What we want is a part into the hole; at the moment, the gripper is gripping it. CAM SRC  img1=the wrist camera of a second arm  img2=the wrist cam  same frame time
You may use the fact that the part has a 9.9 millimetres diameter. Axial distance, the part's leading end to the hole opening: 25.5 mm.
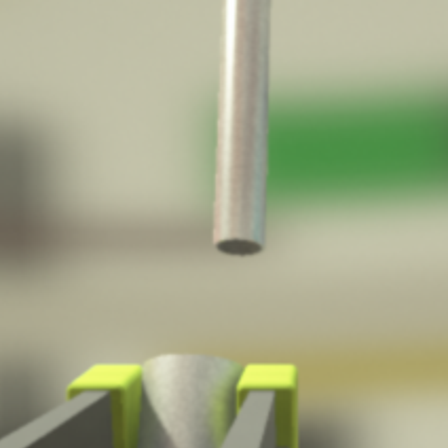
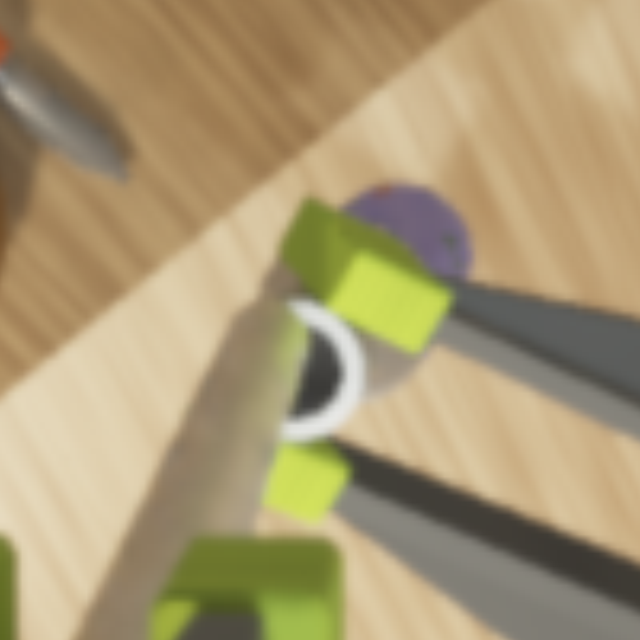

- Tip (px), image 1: (239, 247)
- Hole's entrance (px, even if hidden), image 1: (194, 369)
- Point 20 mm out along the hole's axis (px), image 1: (199, 266)
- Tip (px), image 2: (267, 339)
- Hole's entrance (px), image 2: (294, 371)
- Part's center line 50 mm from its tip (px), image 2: (234, 425)
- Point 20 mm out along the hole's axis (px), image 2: (271, 395)
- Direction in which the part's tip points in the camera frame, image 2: [-0.02, -0.24, 0.97]
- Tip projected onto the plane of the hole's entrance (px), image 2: (296, 312)
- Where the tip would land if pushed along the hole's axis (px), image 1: (235, 374)

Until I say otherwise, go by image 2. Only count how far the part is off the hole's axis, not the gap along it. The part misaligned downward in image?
No

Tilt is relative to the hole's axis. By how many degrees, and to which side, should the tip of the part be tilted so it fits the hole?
5° to the right

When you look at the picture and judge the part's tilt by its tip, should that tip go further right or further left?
The tip should go further right.

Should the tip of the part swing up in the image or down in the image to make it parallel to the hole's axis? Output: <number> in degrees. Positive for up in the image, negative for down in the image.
-2

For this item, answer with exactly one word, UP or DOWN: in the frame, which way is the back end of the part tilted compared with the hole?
DOWN
